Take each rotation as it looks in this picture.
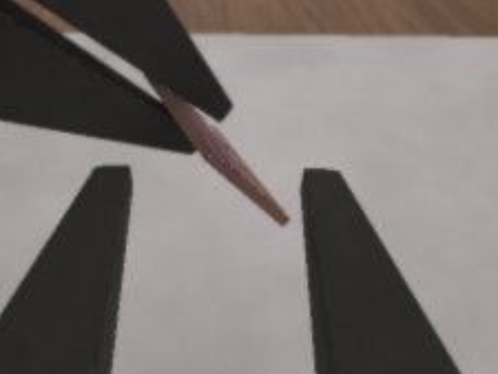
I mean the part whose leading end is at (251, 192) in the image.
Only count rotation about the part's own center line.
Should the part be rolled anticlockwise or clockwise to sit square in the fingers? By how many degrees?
7 degrees anticlockwise

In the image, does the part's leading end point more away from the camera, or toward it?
toward
